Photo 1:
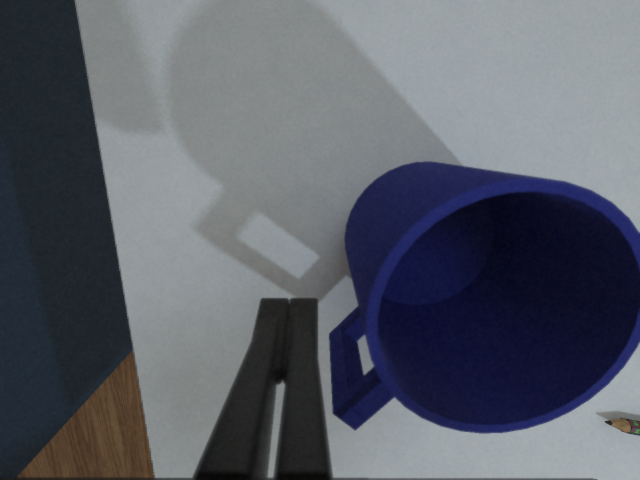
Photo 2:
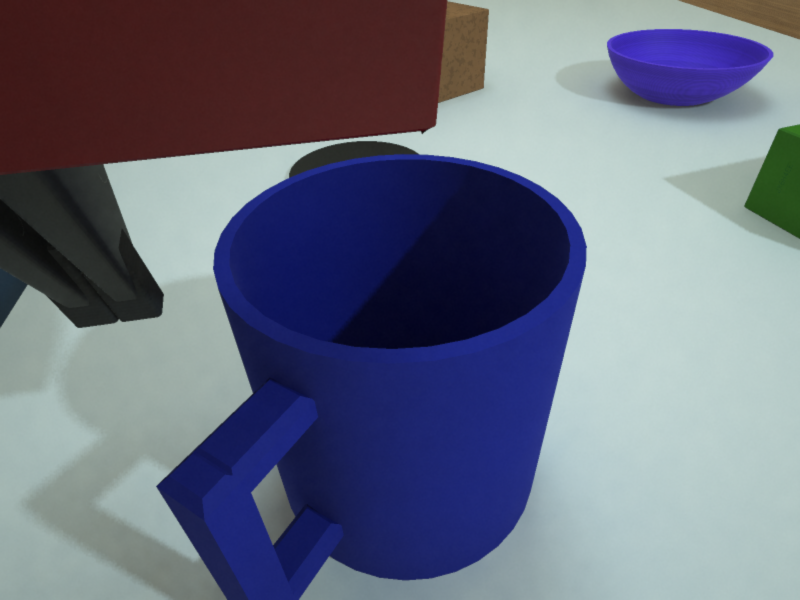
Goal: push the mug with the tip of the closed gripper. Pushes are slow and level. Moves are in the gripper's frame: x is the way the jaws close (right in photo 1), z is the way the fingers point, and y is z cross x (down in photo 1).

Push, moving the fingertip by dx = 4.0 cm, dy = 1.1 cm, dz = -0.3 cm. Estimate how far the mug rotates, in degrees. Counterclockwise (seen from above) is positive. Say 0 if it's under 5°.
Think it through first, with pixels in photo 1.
The push goes from [289, 305] to [405, 335].
In photo 1, it goes mostly right.
The center of mass is at [434, 270]. Projected to the push's height, it's at [474, 314].
The push's line passes below the center of mass.
Pushing right, below the center of mass, turns it counterclockwise.
Answer: 11

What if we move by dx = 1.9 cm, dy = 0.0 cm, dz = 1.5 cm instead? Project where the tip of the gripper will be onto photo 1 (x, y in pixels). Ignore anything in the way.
[343, 276]

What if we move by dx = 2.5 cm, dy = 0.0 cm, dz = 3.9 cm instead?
[354, 241]

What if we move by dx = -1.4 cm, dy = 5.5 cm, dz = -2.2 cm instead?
[253, 456]

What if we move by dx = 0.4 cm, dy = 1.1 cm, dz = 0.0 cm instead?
[303, 328]

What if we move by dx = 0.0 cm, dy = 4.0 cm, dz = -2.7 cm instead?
[289, 450]

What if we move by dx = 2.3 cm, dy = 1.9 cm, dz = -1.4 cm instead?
[358, 377]

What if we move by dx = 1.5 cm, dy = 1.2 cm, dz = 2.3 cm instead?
[330, 286]
